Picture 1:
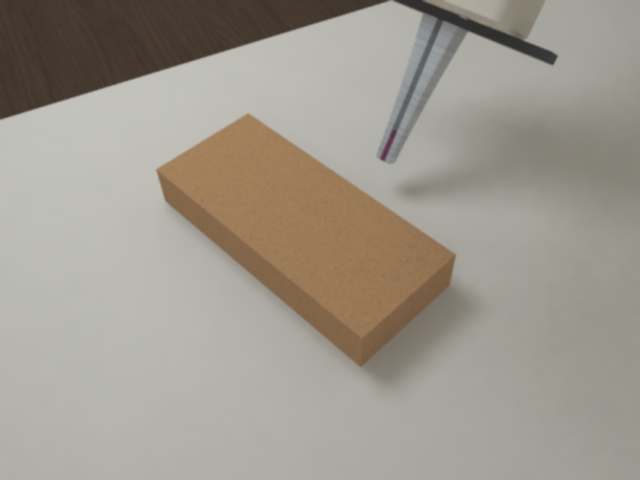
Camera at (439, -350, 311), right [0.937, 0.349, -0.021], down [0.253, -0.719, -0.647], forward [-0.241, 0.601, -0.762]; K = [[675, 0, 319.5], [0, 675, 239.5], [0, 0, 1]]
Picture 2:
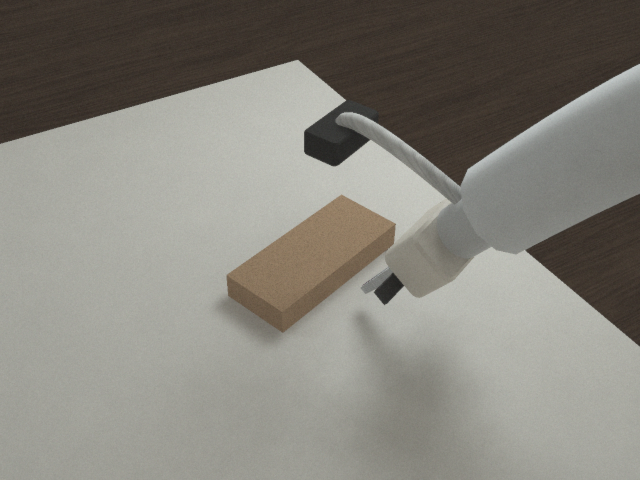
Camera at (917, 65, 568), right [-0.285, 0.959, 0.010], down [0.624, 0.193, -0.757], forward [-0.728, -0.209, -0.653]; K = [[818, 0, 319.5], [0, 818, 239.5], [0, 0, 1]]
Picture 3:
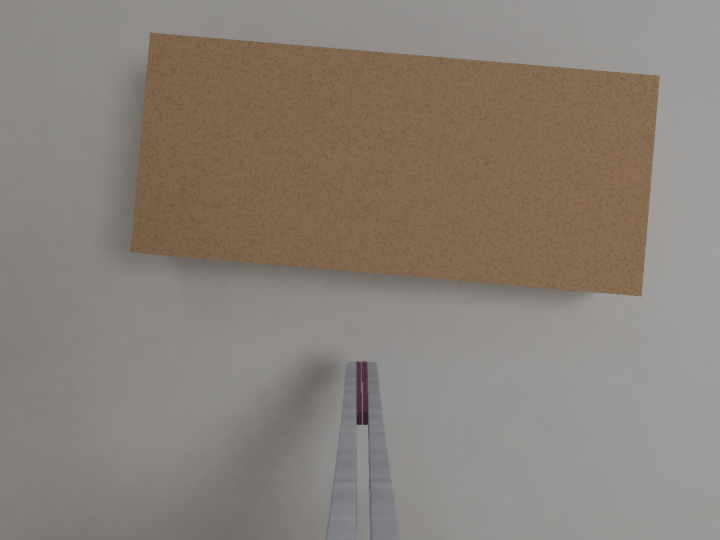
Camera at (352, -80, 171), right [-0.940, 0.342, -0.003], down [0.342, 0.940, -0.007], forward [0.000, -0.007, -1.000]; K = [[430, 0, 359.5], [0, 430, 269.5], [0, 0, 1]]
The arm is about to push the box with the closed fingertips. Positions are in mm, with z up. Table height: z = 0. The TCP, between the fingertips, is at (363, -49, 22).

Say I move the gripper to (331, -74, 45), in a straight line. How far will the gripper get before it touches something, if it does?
All the way

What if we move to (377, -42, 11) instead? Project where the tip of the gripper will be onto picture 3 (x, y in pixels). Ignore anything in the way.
(333, 391)
